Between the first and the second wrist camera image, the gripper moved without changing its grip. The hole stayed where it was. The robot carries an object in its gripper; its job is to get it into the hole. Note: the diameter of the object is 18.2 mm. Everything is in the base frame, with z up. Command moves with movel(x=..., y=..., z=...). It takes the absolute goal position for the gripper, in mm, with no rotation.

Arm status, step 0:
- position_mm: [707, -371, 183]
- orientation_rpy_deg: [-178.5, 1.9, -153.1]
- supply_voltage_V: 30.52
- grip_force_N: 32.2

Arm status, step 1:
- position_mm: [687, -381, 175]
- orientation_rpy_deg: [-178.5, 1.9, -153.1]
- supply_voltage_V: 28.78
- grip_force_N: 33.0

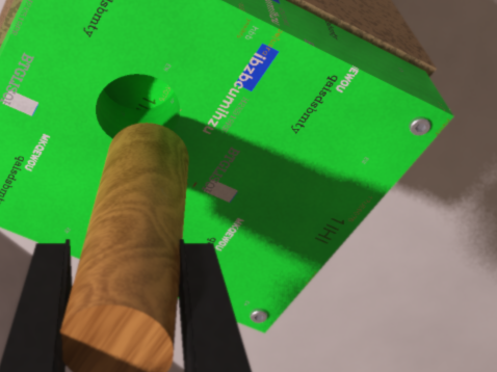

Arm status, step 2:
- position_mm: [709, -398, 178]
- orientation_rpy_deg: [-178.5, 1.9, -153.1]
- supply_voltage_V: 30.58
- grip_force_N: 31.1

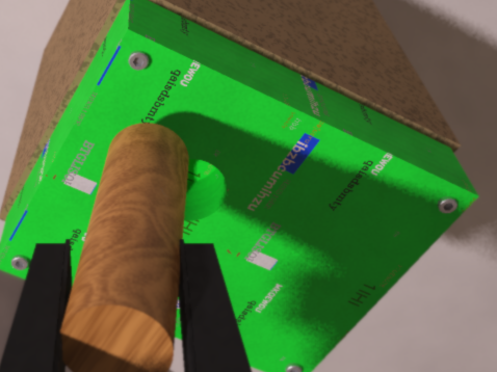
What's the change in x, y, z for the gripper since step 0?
[2, -27, -5]
